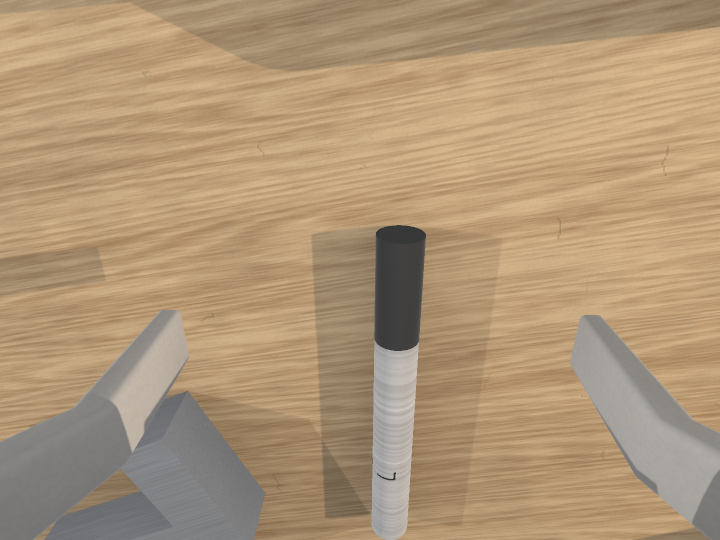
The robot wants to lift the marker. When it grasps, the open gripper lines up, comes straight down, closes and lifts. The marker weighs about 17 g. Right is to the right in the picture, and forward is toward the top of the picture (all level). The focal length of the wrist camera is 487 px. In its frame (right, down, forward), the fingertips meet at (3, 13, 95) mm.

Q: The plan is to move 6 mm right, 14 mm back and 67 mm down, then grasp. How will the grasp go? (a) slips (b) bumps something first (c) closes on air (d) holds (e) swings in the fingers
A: d
